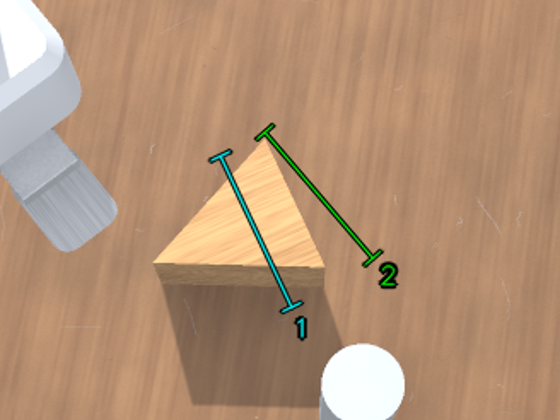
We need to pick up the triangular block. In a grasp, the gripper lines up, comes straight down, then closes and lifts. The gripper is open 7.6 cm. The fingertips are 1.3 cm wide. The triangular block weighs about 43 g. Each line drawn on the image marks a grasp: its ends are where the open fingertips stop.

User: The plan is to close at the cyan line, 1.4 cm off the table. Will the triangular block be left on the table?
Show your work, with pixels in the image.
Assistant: Open fingertips: (220, 156) and (291, 307)
Way in: clear.
The fingers overlap it by 2.1 cm from their tips.
Width at the pads: 5.0 cm
Once gripped, the pads press on it about 25° from head-on.
Weight: about 43 g
Center of mass: (249, 234), 0.3 cm horizontally from the middle of where it's gripped
The pads can hold that.
Answer: No.
